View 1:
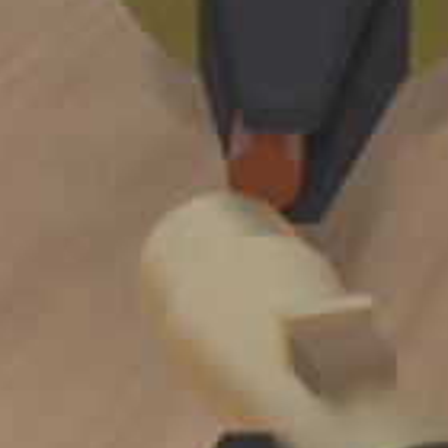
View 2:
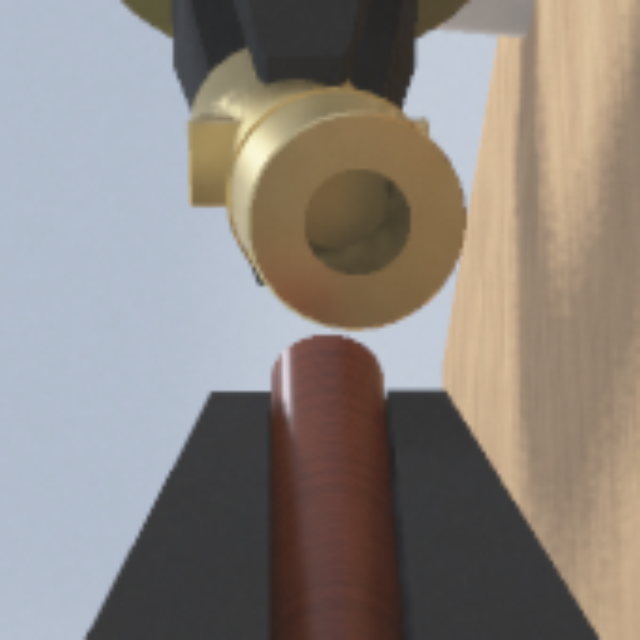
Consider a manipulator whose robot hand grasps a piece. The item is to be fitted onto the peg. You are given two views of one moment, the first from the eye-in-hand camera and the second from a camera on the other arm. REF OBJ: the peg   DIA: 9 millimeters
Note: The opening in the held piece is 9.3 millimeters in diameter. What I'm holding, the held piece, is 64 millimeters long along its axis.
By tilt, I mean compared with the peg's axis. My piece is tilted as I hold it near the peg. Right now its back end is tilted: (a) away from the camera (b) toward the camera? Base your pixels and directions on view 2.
a
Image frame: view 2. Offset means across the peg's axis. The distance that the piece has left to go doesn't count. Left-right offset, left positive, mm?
-3.2 mm
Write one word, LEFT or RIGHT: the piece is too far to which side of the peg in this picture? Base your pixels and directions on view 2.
RIGHT
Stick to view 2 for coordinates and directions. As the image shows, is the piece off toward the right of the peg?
Yes
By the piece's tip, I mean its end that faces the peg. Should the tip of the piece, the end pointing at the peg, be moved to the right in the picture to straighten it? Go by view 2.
No
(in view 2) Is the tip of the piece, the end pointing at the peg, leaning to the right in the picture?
Yes
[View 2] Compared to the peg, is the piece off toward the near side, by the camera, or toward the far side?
Toward the near side, 4.0 mm.
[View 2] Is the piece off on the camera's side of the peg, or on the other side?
the camera's side
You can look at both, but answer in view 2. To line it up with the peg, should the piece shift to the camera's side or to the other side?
the other side
